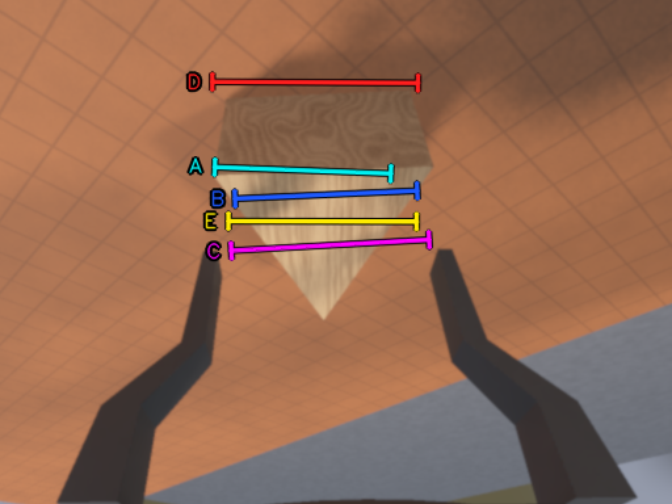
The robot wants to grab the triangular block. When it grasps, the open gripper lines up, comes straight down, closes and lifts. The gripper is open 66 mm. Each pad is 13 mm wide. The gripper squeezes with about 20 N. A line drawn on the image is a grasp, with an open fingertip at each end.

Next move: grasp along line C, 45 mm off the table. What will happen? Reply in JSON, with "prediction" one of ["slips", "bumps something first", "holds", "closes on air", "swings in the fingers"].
{"prediction": "closes on air"}
